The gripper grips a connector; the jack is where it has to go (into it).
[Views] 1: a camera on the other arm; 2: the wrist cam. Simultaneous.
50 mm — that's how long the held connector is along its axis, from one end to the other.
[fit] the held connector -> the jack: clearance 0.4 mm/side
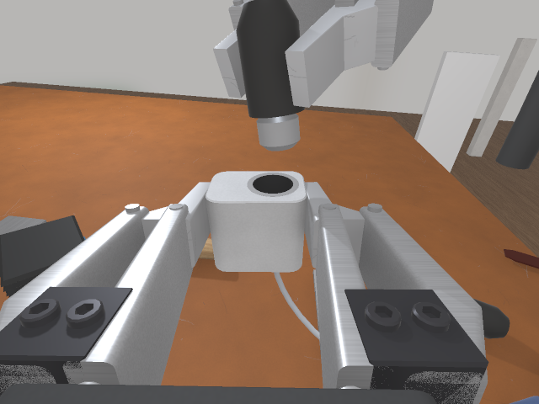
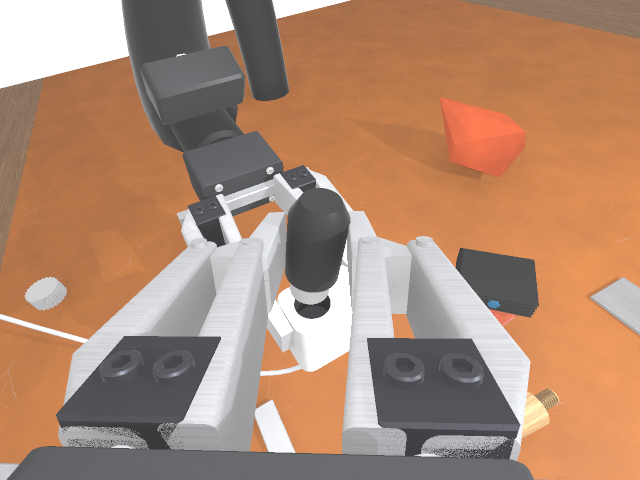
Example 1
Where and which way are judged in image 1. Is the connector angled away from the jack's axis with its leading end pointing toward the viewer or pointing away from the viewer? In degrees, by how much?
toward, 4.7 deg
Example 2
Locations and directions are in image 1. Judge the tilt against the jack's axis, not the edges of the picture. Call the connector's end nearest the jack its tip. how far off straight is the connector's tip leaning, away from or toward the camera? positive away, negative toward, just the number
-4.7°
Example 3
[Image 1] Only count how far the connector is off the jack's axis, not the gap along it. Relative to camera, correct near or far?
Near
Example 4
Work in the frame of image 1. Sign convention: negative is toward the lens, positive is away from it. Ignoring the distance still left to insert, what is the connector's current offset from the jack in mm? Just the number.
4.0
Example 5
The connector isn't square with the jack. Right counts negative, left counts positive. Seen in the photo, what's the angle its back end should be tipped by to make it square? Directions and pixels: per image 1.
-6.7°
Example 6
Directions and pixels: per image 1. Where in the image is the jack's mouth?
(272, 183)
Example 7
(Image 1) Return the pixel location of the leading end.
(280, 146)
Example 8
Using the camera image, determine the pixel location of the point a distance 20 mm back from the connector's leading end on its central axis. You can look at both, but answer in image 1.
(274, 95)
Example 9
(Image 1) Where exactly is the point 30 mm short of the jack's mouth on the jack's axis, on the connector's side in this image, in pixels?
(272, 112)
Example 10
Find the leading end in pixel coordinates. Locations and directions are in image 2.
(309, 291)
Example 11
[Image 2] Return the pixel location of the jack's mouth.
(312, 303)
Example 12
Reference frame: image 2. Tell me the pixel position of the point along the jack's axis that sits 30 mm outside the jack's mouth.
(308, 260)
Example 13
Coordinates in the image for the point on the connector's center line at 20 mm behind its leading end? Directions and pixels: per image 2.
(313, 260)
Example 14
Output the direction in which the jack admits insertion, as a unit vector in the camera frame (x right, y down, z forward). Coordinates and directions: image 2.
[0.05, 0.72, 0.69]
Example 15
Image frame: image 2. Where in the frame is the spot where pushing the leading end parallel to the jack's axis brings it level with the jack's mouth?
(310, 312)
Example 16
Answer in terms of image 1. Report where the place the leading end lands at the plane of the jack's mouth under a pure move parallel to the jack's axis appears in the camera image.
(280, 179)
